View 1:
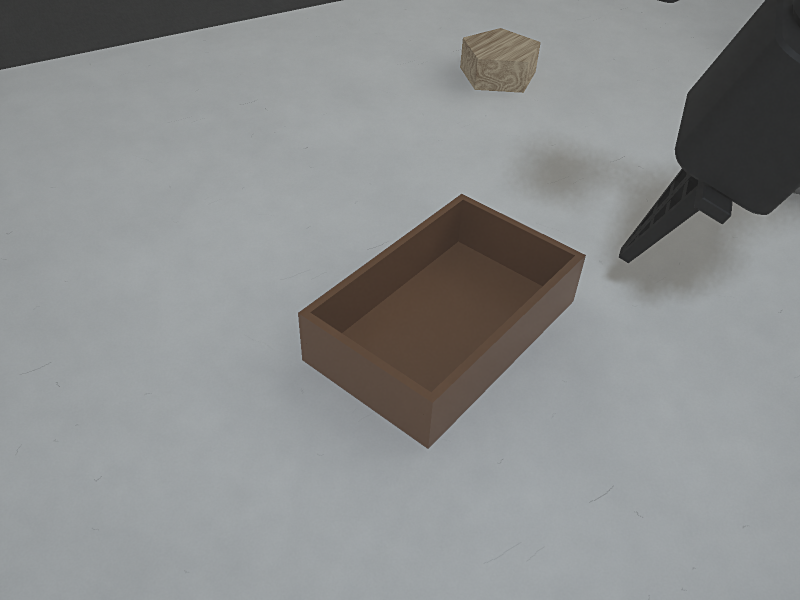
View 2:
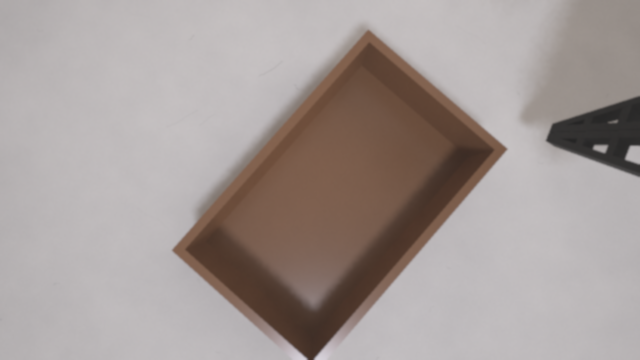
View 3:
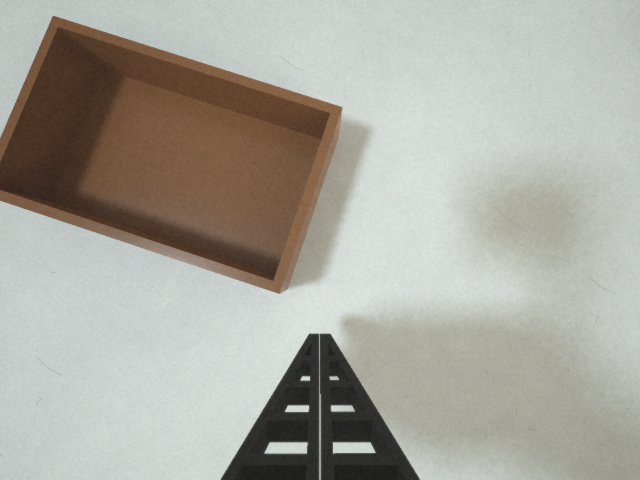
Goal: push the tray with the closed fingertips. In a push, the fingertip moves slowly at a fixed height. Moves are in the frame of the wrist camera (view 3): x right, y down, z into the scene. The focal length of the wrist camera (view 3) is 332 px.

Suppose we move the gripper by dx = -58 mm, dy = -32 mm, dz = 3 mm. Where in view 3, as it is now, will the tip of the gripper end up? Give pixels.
(176, 258)

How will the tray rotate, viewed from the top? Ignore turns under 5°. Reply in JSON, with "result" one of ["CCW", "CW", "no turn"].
{"result": "no turn"}
